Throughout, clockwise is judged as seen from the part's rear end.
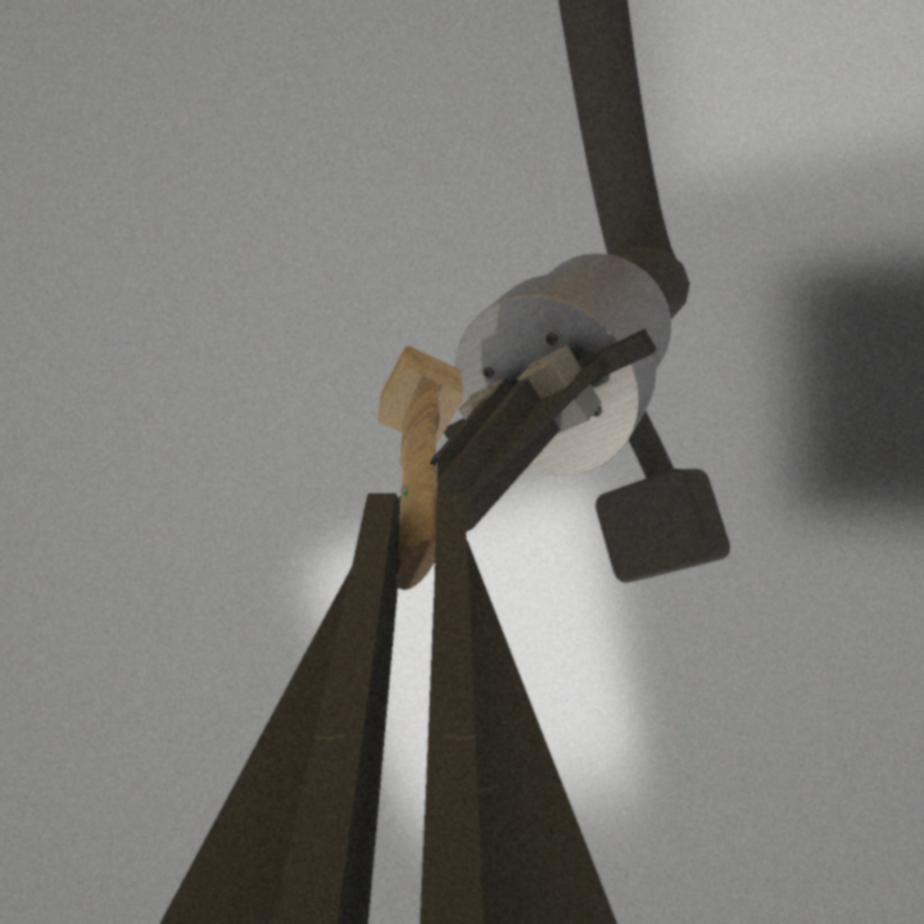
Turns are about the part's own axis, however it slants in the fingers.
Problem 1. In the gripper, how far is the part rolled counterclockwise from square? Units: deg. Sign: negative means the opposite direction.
-28
